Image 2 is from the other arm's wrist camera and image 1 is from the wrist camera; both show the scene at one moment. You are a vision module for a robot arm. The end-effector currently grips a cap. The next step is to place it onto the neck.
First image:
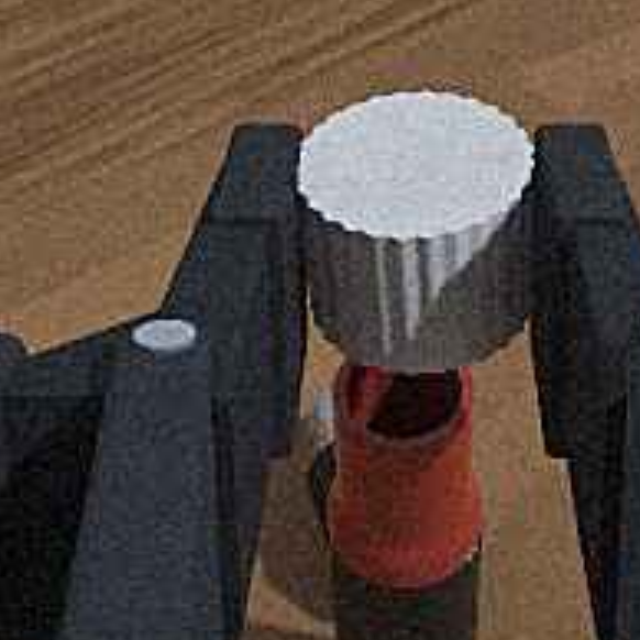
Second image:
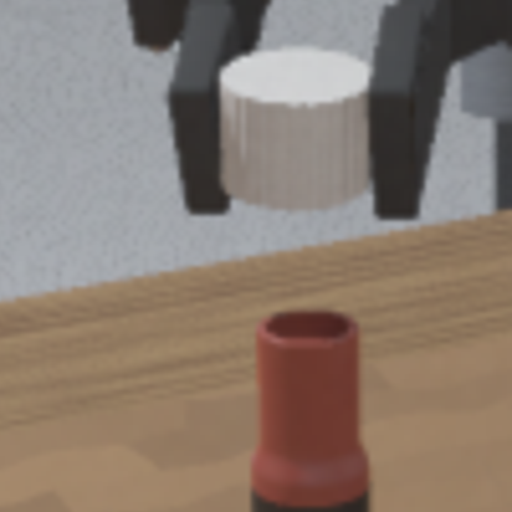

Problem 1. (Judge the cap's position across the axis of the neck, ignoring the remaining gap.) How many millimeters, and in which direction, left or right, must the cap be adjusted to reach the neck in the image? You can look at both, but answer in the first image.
2 mm, left

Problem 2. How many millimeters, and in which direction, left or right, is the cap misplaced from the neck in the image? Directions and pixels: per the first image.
2 mm, right

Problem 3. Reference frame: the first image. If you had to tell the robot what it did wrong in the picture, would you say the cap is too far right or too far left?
I'd say it's too far right.

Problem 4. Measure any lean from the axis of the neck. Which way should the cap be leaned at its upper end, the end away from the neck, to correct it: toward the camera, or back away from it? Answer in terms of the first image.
Toward the camera

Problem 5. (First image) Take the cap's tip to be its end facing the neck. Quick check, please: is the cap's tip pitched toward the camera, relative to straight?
Yes

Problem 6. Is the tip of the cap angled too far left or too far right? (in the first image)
Too far right

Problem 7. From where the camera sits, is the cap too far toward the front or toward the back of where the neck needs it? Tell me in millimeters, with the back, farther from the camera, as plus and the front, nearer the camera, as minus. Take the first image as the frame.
-5 mm

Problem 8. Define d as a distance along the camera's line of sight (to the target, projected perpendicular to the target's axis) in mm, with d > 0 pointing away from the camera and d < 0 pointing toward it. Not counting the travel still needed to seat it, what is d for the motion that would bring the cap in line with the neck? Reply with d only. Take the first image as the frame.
5
